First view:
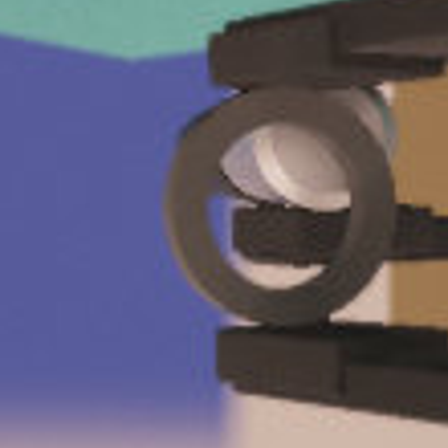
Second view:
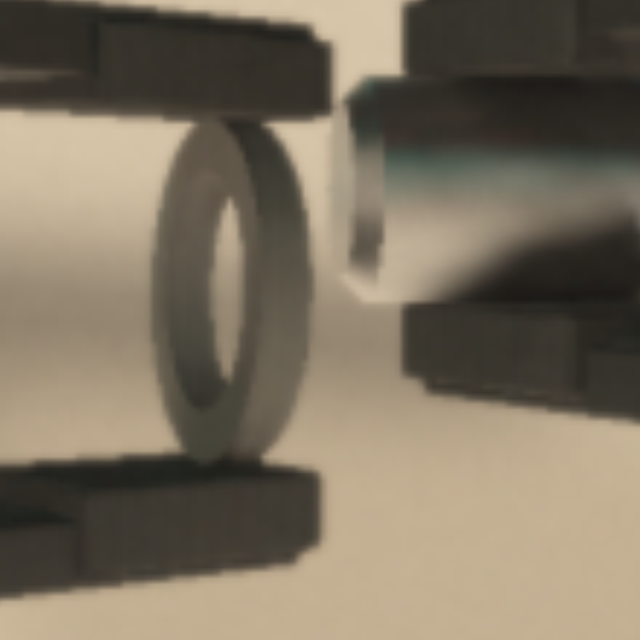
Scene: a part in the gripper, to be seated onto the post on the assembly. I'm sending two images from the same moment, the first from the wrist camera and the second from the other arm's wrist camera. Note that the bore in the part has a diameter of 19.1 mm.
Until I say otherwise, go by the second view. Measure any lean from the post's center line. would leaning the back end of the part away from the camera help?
yes

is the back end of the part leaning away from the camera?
no

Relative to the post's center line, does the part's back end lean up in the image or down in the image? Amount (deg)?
Up, 1 degree

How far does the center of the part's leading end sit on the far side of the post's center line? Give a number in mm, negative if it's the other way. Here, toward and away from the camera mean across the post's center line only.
+7.5

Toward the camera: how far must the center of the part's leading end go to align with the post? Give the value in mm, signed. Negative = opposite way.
+7.5
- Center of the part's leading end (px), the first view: (275, 206)
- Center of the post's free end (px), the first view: (328, 136)
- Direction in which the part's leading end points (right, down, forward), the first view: [-0.35, 0.00, 0.94]
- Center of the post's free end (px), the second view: (340, 189)
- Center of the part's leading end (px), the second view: (251, 290)
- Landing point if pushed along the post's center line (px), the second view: (326, 289)
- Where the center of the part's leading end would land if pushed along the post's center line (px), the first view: (269, 205)
